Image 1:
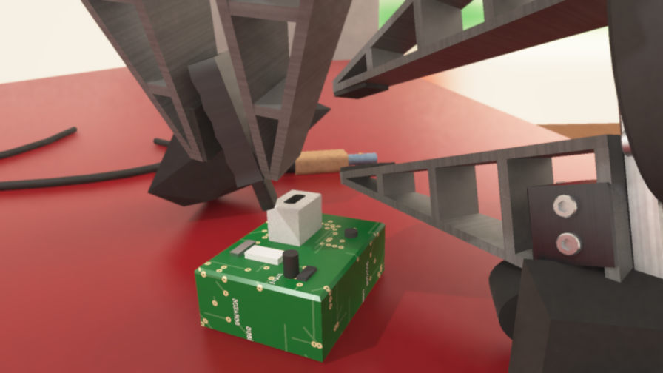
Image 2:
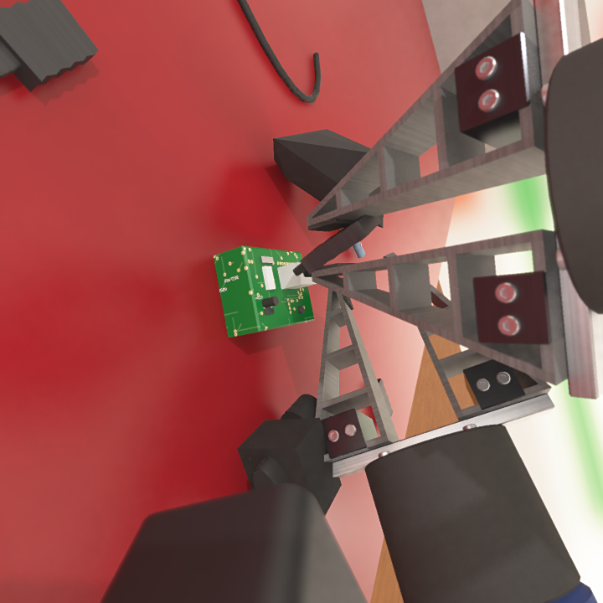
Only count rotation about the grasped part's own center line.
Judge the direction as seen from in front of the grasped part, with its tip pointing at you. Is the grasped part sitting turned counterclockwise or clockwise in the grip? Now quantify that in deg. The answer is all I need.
26° clockwise
